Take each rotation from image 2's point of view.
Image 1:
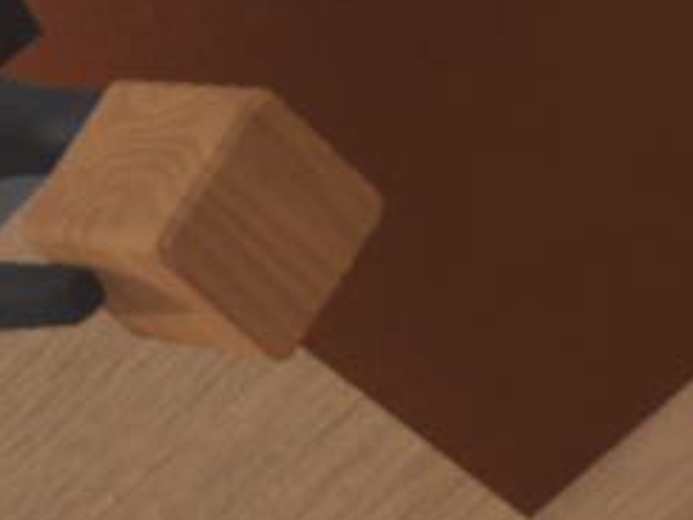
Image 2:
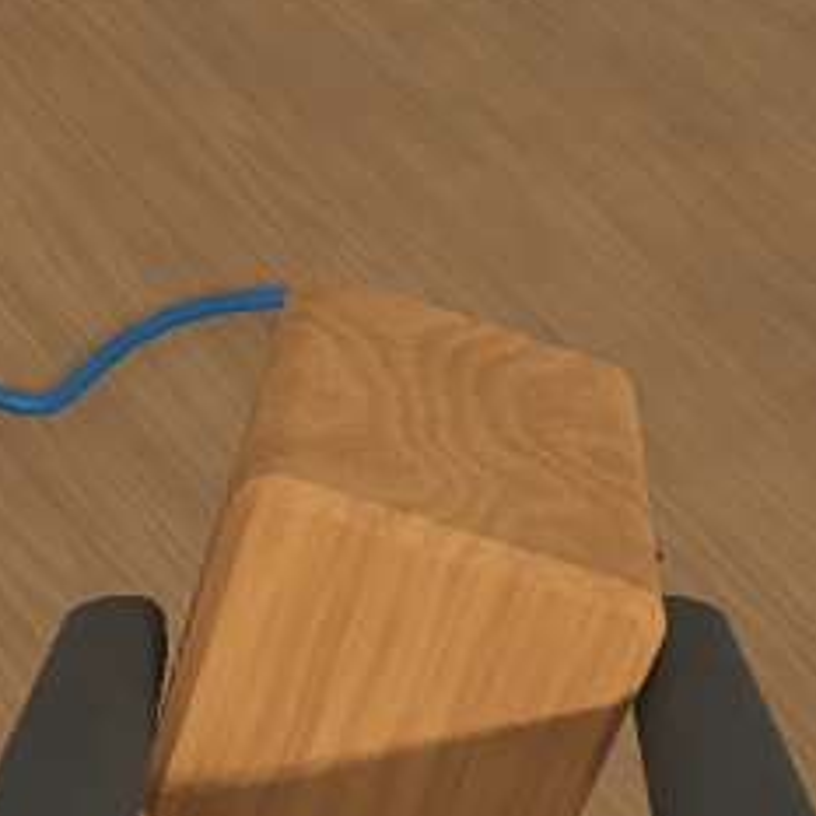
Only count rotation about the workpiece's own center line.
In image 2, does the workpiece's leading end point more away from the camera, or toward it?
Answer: away
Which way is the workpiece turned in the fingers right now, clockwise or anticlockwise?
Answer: clockwise
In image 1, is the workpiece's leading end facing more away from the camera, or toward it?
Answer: toward
